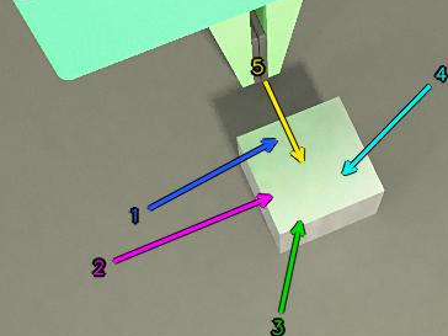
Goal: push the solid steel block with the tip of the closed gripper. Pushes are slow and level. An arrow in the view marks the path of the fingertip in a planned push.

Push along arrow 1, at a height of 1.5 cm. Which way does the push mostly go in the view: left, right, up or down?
right

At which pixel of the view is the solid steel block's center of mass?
(308, 176)

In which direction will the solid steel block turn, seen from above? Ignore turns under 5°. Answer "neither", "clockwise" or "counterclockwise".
clockwise
